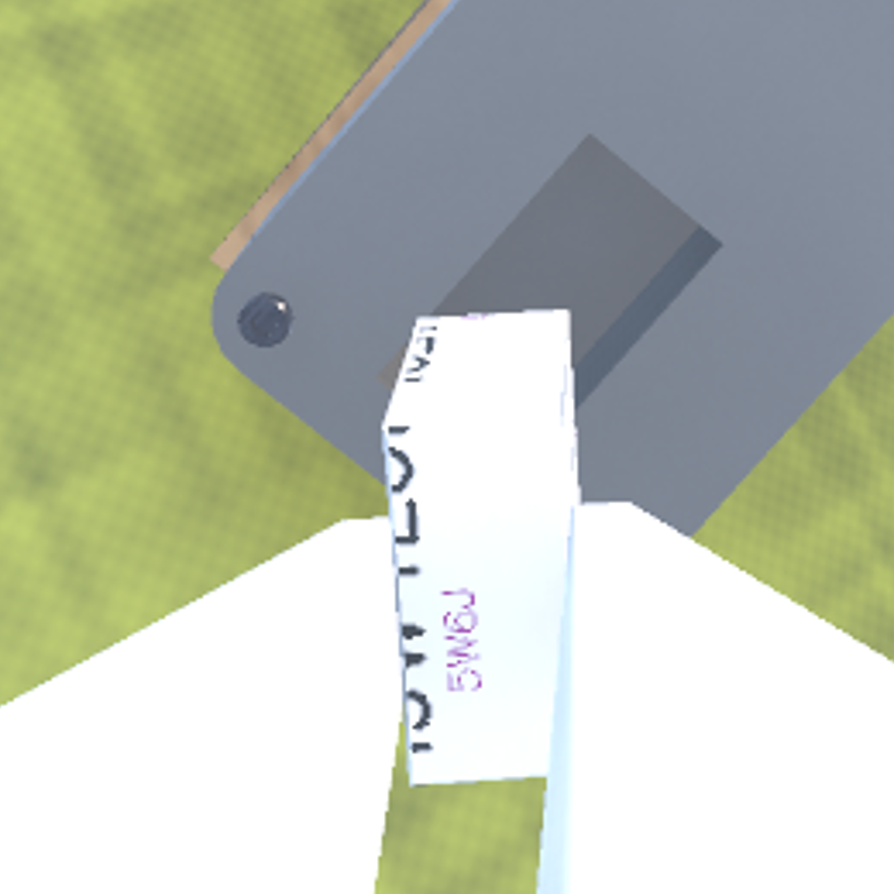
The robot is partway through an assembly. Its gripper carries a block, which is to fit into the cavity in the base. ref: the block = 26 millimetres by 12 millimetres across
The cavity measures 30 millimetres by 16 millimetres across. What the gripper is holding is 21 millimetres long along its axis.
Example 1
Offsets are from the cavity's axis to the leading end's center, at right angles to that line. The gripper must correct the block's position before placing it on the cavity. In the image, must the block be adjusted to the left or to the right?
To the right
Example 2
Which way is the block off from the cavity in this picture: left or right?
left
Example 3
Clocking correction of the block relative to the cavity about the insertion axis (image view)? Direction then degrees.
CW 44 deg
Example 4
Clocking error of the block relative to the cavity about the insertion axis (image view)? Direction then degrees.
CCW 44 deg
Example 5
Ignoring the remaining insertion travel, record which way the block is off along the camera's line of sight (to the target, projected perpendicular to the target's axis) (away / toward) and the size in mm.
Away, 7.6 mm
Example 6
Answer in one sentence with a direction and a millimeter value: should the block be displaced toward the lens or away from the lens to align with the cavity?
It should be displaced 7.6 mm toward the lens.
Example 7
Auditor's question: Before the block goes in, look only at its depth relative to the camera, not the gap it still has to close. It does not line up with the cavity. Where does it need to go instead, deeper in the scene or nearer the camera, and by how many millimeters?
Nearer the camera, 7.6 mm
